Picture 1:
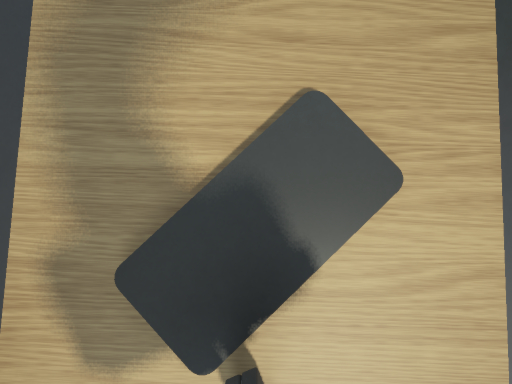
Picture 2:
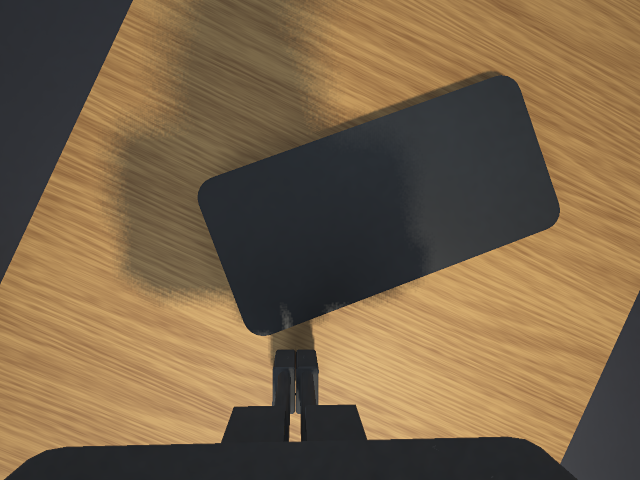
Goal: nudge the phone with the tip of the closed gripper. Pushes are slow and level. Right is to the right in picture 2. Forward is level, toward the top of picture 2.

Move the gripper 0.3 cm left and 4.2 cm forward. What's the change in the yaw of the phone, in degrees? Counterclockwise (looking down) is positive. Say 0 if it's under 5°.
-17

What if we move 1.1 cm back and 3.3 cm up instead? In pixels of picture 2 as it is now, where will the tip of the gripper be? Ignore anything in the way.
(296, 435)
